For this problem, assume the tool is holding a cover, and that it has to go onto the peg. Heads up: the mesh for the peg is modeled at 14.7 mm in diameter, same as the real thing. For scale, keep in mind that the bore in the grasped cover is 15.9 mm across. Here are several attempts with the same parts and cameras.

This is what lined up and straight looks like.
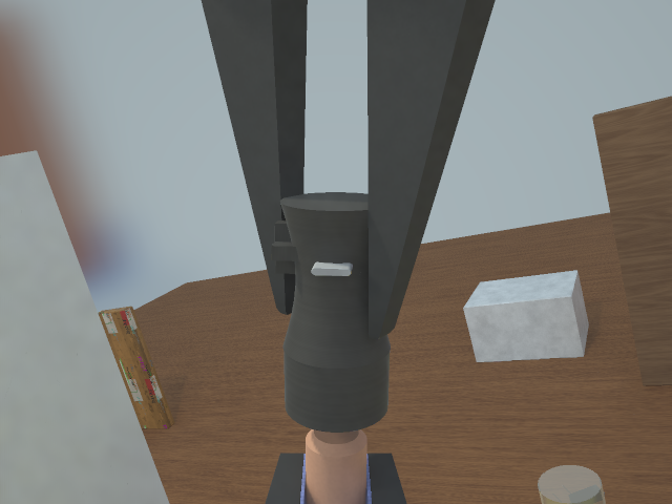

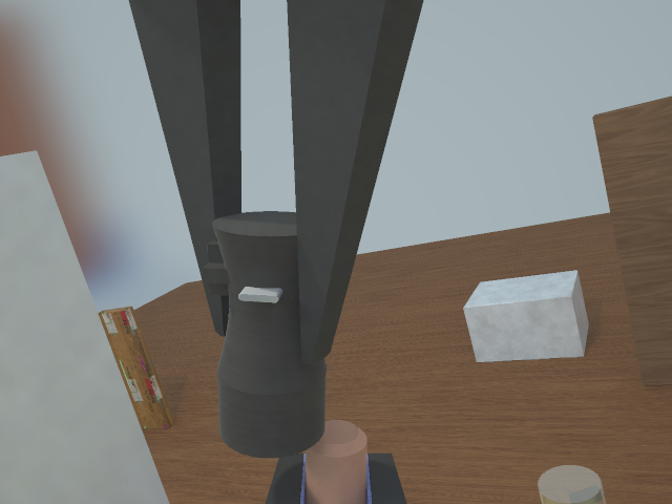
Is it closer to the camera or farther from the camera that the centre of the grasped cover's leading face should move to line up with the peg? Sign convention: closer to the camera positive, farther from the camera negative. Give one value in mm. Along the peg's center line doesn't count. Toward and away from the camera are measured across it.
-2.4
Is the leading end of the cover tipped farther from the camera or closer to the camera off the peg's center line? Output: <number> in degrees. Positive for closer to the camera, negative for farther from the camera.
-1
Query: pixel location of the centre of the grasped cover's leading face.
[272, 427]

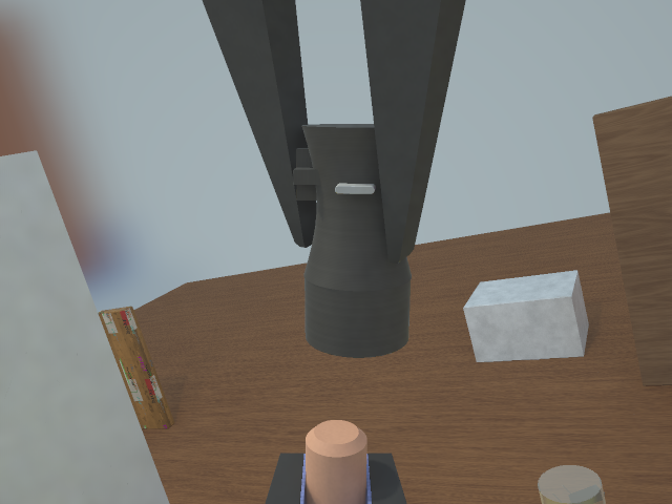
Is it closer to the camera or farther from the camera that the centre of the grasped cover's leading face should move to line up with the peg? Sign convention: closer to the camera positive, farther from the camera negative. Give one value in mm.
3.9
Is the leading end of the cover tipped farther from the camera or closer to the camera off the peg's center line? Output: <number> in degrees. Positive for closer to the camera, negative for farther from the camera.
0
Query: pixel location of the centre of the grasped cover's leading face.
[356, 336]

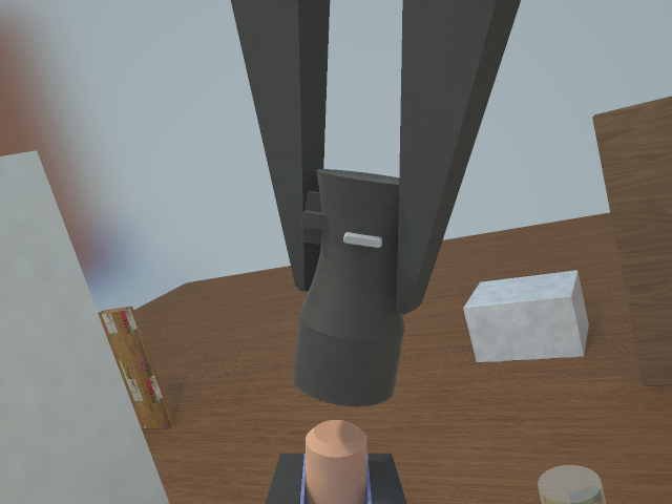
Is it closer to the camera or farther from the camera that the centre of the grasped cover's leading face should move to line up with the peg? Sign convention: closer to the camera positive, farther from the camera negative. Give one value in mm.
1.4
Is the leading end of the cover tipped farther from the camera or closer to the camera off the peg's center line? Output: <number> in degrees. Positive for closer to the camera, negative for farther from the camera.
3
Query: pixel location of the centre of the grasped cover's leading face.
[343, 382]

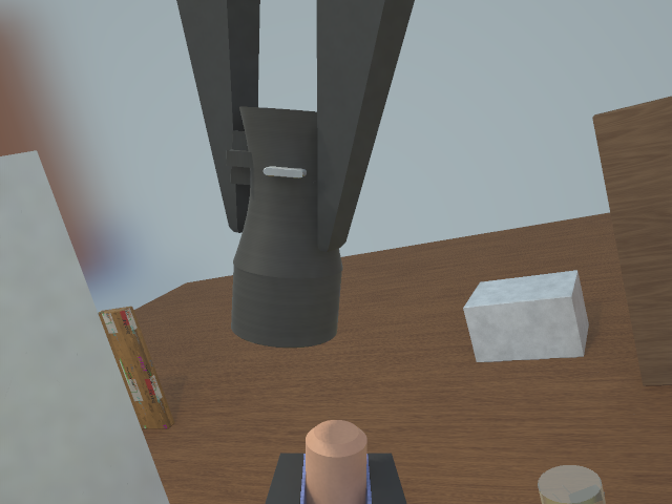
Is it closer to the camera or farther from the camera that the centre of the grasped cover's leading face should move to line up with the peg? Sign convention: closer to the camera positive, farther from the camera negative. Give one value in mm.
1.7
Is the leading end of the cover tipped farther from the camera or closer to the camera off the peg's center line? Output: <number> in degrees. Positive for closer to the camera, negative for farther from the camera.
2
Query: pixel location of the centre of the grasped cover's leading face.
[284, 328]

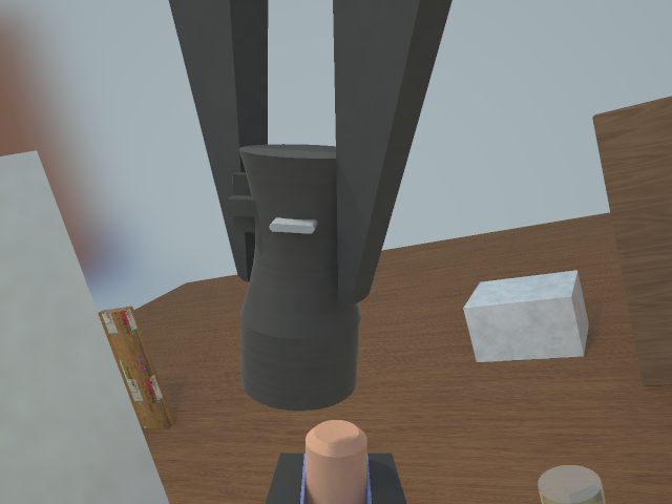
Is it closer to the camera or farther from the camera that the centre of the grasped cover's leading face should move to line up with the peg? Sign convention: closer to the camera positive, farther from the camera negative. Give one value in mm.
-10.6
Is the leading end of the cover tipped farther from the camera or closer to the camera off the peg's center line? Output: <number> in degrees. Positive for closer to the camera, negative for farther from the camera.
-1
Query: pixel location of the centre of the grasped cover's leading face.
[299, 381]

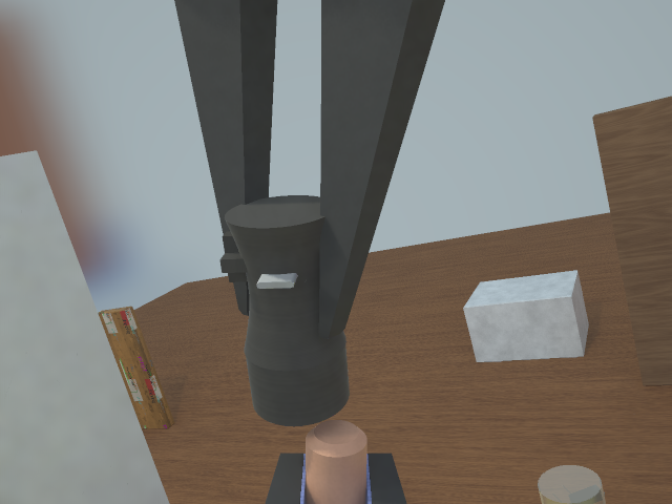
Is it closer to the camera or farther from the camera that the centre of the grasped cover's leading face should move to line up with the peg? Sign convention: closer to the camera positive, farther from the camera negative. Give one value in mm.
8.4
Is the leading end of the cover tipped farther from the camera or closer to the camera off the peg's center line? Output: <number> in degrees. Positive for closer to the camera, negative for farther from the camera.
-6
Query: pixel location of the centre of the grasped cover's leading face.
[301, 396]

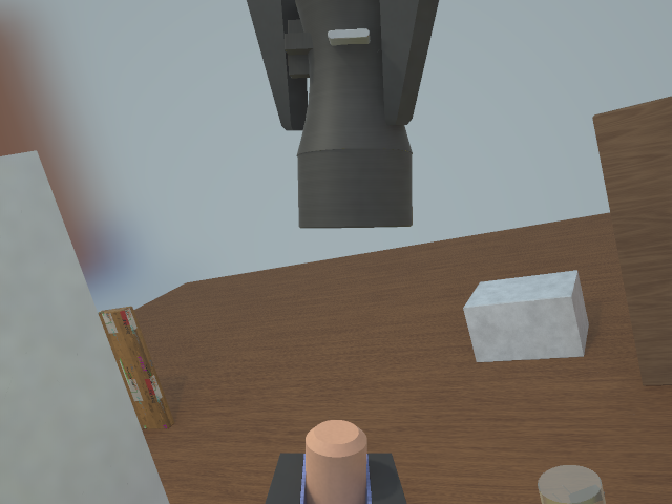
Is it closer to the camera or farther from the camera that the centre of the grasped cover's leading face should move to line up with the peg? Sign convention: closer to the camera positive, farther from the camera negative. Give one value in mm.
-1.7
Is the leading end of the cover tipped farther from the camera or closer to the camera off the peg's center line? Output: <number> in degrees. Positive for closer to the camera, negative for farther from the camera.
11
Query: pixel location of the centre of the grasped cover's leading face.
[355, 227]
